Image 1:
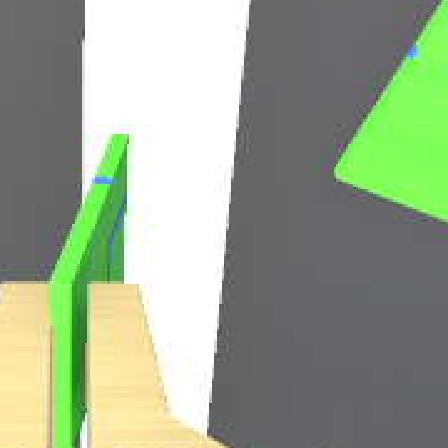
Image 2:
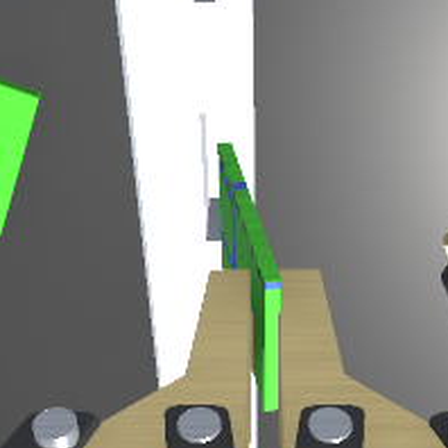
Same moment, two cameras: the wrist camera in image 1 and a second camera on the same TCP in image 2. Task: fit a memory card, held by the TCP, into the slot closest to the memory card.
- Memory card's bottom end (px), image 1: (118, 219)
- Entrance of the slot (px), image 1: (135, 187)
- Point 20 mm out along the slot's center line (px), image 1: (143, 276)
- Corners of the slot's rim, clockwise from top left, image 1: (127, 100), (151, 100), (143, 266), (121, 266)
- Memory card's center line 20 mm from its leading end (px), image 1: (84, 311)
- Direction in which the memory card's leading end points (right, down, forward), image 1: [0.22, -0.59, 0.78]
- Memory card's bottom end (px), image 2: (226, 207)
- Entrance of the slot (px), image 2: (212, 180)
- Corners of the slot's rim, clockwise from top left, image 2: (199, 112), (218, 112), (223, 240), (206, 240)
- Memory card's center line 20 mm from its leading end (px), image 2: (253, 290)
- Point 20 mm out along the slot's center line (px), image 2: (206, 257)
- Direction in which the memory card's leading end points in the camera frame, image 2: [-0.22, -0.66, 0.72]
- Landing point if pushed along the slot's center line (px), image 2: (227, 180)
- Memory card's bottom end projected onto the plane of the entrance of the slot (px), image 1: (116, 187)

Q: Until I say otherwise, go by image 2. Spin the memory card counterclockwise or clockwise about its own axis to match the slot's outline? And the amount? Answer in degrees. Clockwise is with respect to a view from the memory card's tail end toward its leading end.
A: 0 degrees

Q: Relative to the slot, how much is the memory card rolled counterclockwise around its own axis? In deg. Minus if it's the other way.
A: 0

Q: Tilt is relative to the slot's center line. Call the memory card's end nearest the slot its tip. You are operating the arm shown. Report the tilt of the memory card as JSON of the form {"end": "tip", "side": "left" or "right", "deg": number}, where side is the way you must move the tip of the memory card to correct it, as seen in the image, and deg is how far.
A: {"end": "tip", "side": "right", "deg": 13}

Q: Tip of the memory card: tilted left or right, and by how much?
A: Left by 13°

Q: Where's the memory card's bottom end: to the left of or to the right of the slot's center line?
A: Right
